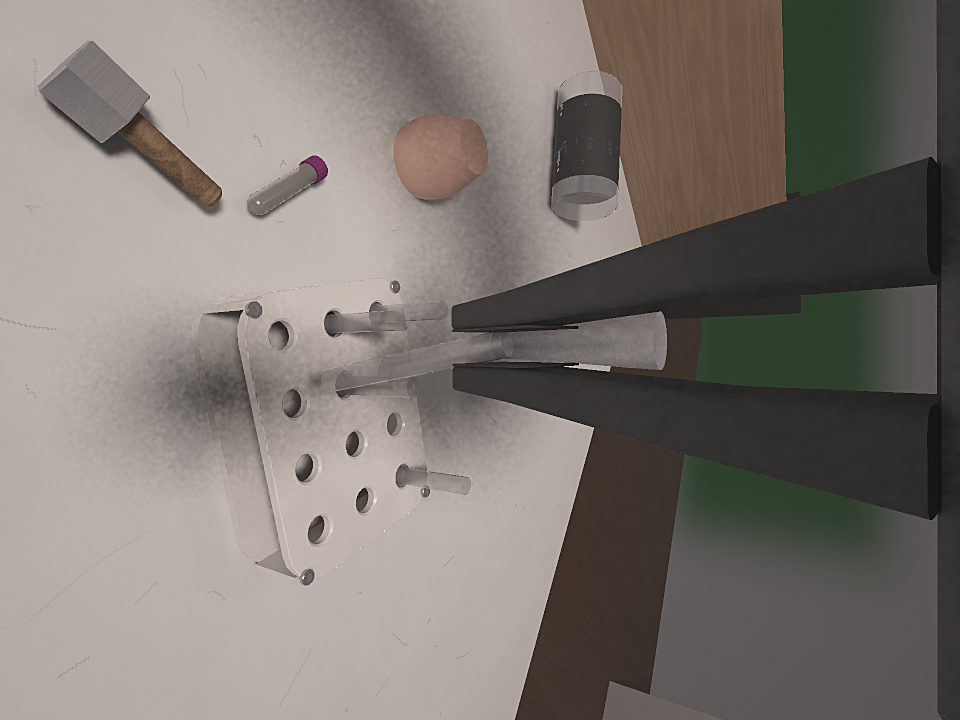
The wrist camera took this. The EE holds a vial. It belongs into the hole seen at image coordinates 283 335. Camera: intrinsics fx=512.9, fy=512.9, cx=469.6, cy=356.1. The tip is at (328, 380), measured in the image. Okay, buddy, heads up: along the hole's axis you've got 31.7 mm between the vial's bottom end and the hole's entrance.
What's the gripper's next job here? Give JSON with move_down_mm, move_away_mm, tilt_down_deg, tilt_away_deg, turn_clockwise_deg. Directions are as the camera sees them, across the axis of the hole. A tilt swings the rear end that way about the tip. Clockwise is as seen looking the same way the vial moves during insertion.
{"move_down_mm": -16.7, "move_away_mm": 6.0, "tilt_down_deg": 10, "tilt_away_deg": -5, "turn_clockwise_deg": 0}
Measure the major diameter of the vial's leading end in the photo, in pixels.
21 px
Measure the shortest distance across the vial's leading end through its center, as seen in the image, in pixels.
15 px
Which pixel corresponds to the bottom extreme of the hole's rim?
(283, 350)
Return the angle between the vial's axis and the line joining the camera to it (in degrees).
47°
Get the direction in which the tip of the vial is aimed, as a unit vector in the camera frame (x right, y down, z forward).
[-0.87, 0.18, 0.46]
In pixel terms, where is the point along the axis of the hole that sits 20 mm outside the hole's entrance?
(318, 334)
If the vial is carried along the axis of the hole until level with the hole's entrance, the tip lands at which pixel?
(270, 379)
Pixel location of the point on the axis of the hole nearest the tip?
(341, 333)
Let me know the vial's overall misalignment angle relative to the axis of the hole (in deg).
11°
